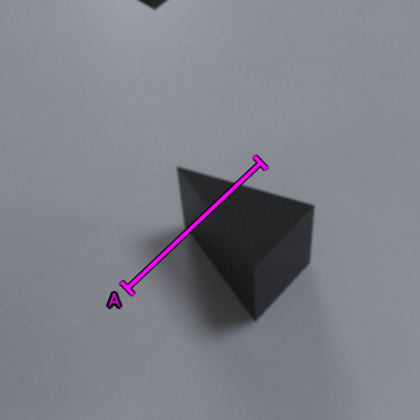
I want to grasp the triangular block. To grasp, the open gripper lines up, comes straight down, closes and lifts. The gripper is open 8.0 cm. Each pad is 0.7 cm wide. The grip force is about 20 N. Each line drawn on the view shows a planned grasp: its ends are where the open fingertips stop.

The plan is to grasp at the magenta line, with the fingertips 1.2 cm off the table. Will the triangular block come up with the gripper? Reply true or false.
true
